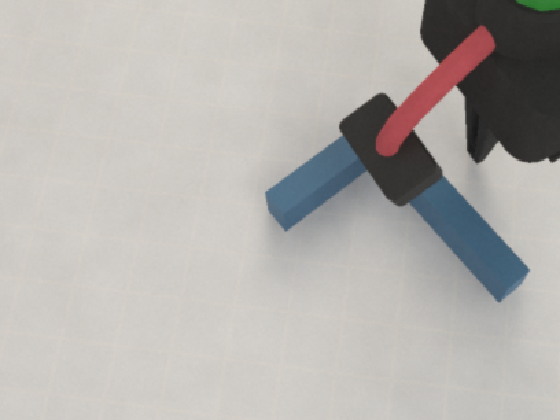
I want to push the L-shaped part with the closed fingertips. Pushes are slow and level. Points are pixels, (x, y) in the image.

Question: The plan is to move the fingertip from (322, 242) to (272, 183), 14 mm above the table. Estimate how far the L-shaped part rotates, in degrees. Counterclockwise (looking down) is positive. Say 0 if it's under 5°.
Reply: -21
